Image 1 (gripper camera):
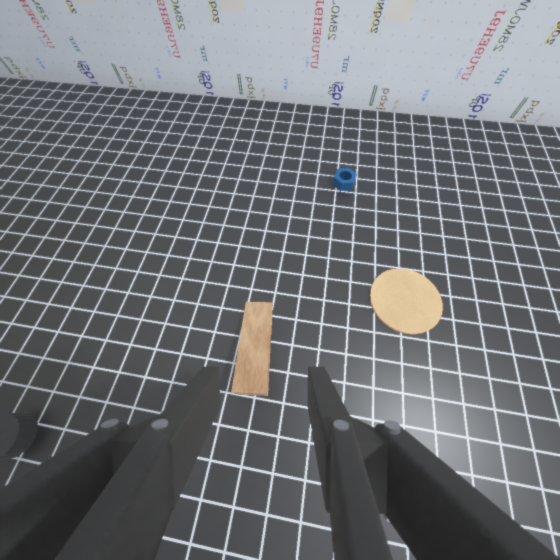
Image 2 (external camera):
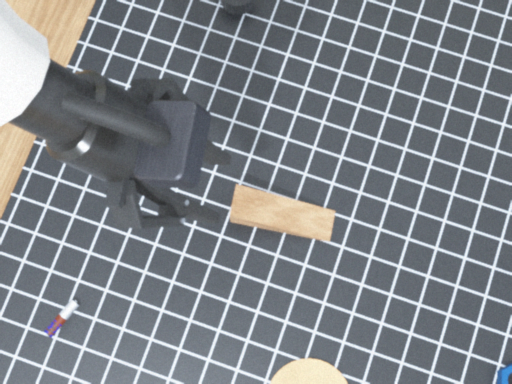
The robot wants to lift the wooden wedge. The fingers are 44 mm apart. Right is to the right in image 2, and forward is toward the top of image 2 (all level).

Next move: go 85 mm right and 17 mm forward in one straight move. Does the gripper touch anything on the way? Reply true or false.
false
